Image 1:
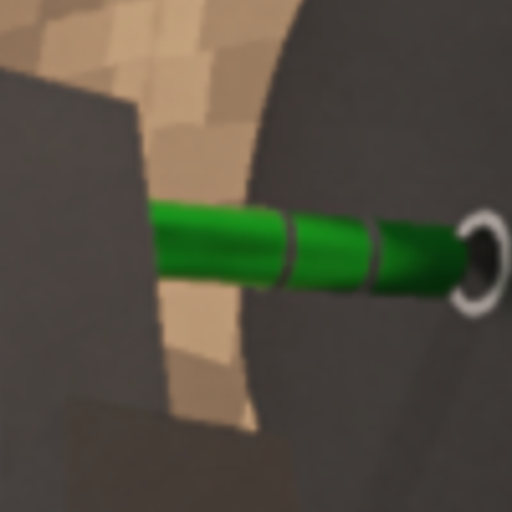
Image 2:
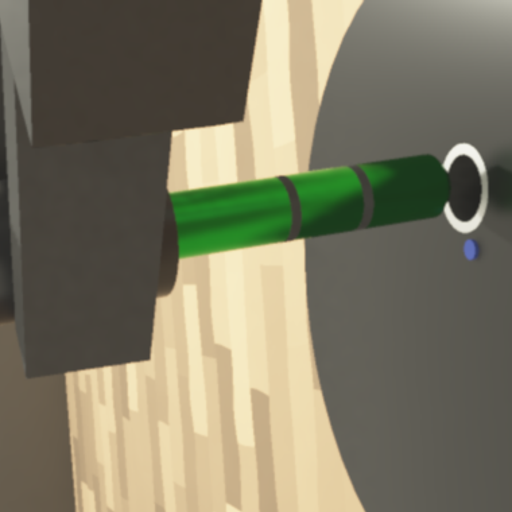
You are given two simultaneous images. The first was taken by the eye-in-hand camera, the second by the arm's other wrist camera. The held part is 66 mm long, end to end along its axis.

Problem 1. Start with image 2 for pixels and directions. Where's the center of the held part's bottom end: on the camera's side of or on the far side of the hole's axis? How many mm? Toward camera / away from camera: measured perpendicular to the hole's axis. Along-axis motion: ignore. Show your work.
Image 2: leading end at (437, 184), hole at (463, 188)
Image 1: leading end at (455, 262), hole at (478, 263)
Let g be the gap along the axis, d the offset away from image 2's camera, and s the offset downward in image 2
s ≈ -0.5 mm
In image 2 it looks 2.4 mm out along the axis: 0.87 g + 0.5 d = 2.4
In image 1 it looks 0.2 mm across the axis (down is positive): -1.0 d - 0.01 s = 0.2
Solving: g = 2.9 mm, d = -0.2 mm
=> camera's side, 0.2 mm
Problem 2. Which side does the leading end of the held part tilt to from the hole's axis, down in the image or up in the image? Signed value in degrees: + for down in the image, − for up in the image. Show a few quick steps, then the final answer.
Leading end at (437, 184)
30 mm back along its center line: (153, 229)
If it were straight, that would be at (144, 205)
The difference has a component of 23.9 px down in the image
At about 10.74 px/mm, that's 23.9 / 10.74 = 2.2 mm
Its tail end leans asin(2.2 / 30) = 4° that way, so its leading end points up in the image
=> -4
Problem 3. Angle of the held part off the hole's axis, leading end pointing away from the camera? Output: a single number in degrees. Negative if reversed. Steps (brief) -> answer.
Leading end at (437, 184)
30 mm back along its center line: (153, 229)
If it were straight, that would be at (144, 205)
The difference has a component of 5.5 px towards the camera
At about 2.81 px/mm, that's 5.5 / 2.81 = 2.0 mm
Its tail end leans asin(2.0 / 30) = 4° that way, so its leading end points away from the camera
=> +4
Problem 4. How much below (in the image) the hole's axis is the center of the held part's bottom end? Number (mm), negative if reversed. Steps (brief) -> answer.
Leading end at (437, 184), hole at (463, 188)
Gap along the axis ≈ 2.9 mm
Pushed straight in, it lands at (465, 182)
Its miss has a component of 5.4 px up in the image
Scale that way ≈ 10.1 px/mm
Offset = 5.4 / 10.1 = 0.5 mm
=> -0.5
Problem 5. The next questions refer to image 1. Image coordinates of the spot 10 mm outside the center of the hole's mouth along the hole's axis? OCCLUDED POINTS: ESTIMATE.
(383, 249)
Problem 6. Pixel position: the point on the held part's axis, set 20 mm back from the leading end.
(240, 246)
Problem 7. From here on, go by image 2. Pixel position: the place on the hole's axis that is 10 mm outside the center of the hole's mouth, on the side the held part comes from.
(370, 195)
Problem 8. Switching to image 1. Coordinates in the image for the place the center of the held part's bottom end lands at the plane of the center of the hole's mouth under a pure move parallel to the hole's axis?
(481, 266)
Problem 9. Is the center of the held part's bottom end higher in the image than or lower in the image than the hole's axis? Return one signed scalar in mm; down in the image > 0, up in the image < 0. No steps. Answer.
+0.2
